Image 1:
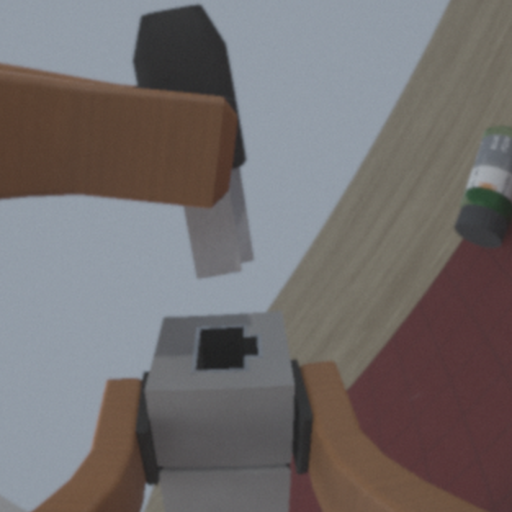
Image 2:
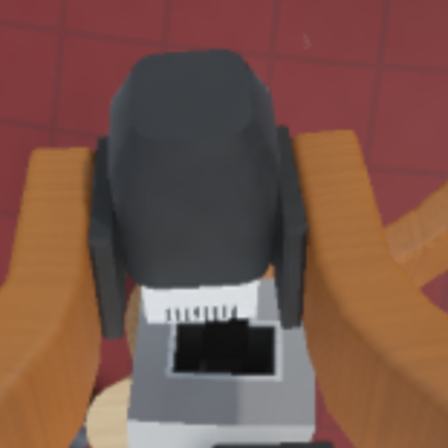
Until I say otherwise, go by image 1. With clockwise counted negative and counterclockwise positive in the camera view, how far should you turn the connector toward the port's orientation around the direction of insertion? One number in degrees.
-5°
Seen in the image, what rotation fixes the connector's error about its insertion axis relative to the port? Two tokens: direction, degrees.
clockwise 5
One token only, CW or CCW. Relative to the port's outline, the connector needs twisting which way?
CW
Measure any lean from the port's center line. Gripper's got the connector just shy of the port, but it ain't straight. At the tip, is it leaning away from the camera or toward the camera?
Toward
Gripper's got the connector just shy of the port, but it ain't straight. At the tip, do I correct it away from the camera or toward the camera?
Away
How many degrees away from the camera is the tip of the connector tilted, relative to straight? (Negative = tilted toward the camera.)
-3°
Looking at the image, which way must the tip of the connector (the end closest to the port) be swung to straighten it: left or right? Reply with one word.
left
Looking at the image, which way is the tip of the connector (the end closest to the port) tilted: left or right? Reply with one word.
right
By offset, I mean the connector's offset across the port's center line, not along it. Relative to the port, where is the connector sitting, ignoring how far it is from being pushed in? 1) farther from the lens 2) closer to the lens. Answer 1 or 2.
1
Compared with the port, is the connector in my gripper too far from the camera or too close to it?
It's too far from the camera.
